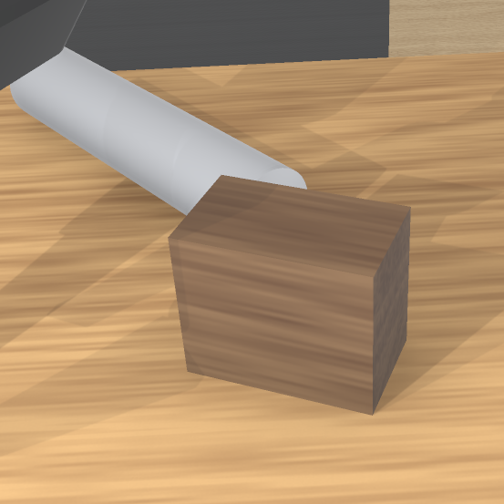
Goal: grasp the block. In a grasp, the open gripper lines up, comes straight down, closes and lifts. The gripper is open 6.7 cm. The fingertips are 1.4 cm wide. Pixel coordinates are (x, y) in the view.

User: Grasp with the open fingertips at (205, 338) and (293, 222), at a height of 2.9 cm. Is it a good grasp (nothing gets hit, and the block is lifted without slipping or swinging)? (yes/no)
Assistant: yes
